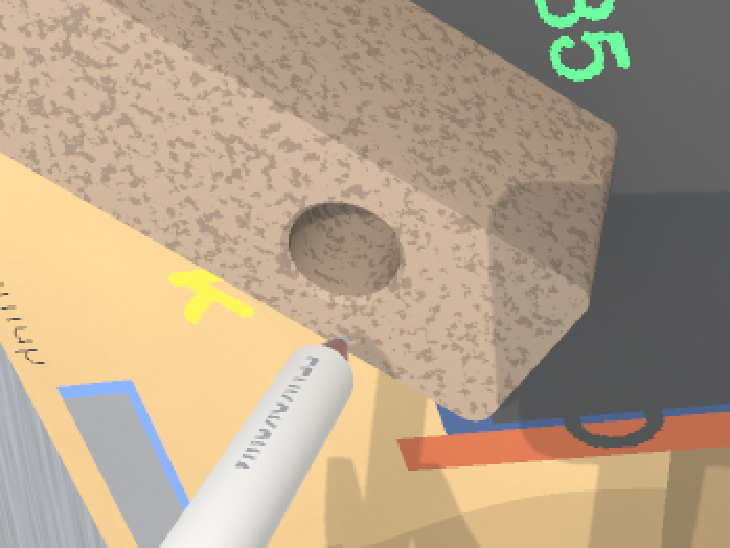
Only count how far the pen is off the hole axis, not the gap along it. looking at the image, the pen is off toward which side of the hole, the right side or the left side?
the right side
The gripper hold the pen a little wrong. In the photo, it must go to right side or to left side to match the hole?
Left side
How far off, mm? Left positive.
-4 mm
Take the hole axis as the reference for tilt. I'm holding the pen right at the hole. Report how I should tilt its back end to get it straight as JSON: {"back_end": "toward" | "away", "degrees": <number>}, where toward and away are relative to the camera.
{"back_end": "away", "degrees": 19}
